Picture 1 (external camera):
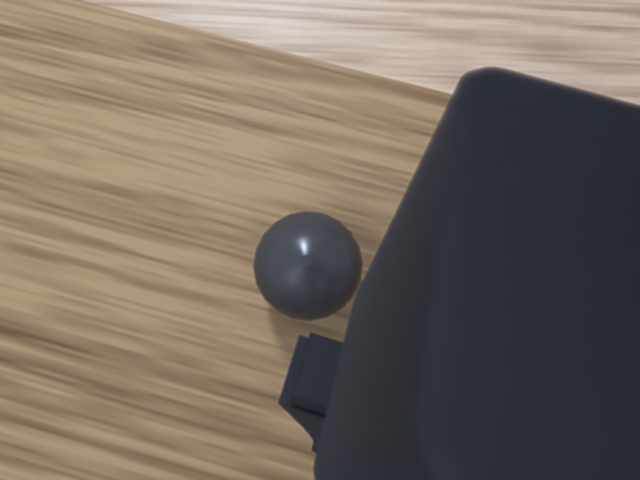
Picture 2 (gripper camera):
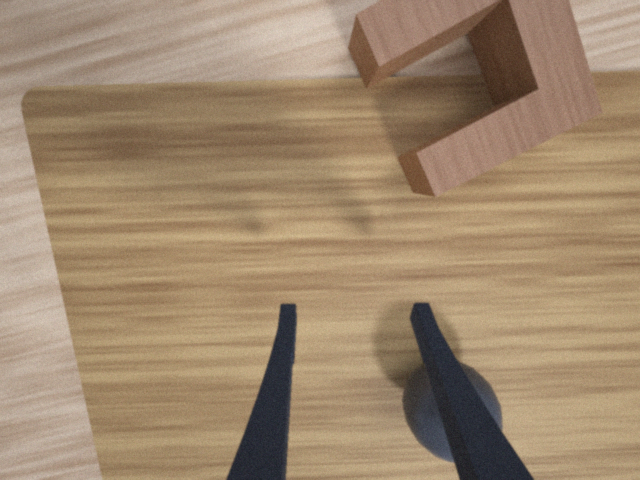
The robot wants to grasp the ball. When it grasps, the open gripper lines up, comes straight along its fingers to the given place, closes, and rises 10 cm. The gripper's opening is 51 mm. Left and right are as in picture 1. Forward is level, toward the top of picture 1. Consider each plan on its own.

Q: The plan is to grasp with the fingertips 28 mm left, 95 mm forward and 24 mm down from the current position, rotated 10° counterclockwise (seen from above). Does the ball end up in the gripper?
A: No.

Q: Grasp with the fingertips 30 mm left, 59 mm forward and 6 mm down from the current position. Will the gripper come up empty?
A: Yes.

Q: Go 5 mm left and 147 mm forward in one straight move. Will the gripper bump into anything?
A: Yes.

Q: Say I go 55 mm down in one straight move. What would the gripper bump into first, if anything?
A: The table
